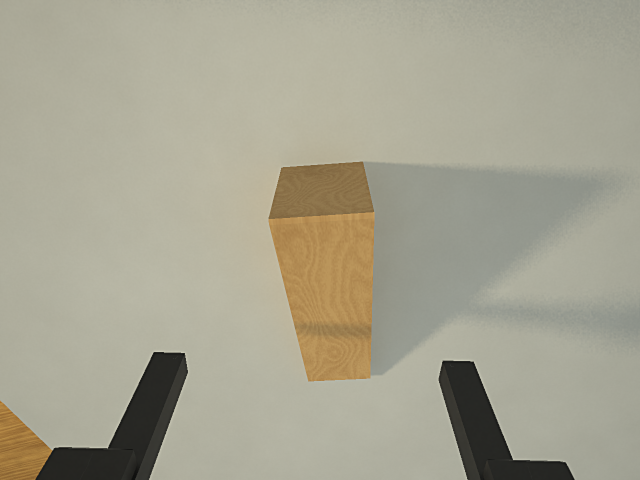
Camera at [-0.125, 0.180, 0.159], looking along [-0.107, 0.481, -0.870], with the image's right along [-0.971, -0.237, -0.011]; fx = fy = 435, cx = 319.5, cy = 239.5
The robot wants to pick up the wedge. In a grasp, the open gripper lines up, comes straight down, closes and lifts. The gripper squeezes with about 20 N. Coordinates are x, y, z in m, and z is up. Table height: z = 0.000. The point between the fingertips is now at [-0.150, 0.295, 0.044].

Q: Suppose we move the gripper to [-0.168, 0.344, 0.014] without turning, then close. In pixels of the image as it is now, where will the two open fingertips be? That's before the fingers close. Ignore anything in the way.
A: [233, 394] and [424, 400]

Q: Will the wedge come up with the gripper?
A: No.

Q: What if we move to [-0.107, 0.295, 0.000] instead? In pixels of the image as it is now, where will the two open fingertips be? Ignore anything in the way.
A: [115, 271] and [324, 277]

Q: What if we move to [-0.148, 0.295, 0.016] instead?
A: [200, 312] and [420, 318]

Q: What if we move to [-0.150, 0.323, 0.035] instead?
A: [187, 393] and [411, 400]

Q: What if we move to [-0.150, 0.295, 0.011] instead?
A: [208, 306] and [423, 312]

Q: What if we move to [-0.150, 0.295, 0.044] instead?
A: [186, 360] and [440, 368]

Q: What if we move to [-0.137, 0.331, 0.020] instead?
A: [165, 374] and [371, 380]
